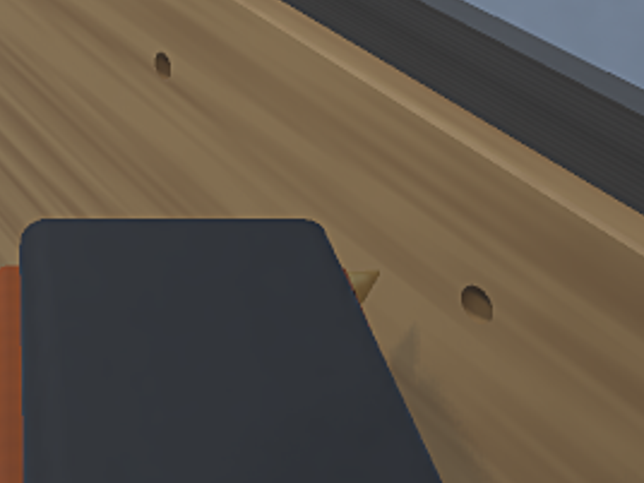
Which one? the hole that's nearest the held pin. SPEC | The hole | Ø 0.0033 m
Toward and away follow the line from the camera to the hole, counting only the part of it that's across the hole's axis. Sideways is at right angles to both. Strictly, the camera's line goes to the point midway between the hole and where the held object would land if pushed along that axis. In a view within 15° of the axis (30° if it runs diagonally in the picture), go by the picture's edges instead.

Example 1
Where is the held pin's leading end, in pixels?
(377, 272)
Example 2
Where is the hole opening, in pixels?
(476, 304)
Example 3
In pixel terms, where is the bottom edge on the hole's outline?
(485, 324)
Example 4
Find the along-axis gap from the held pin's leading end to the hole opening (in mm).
10.7 mm
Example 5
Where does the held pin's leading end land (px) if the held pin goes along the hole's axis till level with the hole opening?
(474, 238)
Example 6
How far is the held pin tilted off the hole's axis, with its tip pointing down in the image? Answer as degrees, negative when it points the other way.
-7
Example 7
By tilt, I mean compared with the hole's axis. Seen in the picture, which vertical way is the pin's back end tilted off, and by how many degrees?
Down, 7°
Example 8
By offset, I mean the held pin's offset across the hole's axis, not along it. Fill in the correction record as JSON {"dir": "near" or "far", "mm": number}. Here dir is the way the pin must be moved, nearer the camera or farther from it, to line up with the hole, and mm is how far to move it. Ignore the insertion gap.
{"dir": "far", "mm": 3.2}
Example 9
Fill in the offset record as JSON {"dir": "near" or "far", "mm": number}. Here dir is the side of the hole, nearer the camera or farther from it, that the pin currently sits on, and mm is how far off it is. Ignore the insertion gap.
{"dir": "near", "mm": 3.2}
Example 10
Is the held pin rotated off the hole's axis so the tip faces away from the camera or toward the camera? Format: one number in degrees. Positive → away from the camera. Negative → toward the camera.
14
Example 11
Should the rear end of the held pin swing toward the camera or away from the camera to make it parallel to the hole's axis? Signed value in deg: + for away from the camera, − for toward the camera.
14
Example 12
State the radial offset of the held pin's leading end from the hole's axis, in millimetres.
5.9 mm
